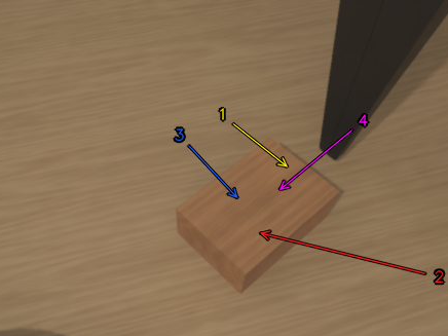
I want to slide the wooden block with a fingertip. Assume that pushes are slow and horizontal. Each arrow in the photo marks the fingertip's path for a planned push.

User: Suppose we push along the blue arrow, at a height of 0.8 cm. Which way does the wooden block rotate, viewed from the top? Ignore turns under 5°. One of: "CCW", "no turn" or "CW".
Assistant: no turn
